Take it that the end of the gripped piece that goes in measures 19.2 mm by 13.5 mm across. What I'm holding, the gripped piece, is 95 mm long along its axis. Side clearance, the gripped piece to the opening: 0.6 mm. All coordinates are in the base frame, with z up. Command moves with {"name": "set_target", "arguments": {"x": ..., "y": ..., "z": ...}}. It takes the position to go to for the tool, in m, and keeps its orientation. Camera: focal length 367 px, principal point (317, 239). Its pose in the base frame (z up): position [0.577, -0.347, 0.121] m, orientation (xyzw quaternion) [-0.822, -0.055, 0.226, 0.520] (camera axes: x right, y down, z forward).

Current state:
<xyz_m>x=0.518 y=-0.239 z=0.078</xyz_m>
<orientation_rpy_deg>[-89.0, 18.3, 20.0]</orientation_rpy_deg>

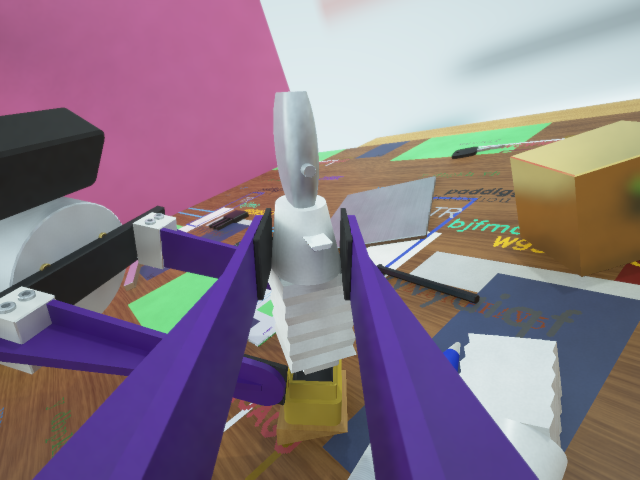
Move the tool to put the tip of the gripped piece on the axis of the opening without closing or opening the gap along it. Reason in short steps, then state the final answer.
Now at x=0.518 y=-0.239 z=0.078
Move by x=-0.002 y=0.005 z=0.000
x: 0.518 - 0.002 = 0.516
y: -0.239 + 0.005 = -0.234
z: 0.078 + 0.000 = 0.078
=> {"name": "set_target", "arguments": {"x": 0.516, "y": -0.234, "z": 0.078}}
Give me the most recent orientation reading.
[-89.0, 18.3, 20.0]
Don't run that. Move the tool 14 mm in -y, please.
{"name": "set_target", "arguments": {"x": 0.518, "y": -0.253, "z": 0.078}}
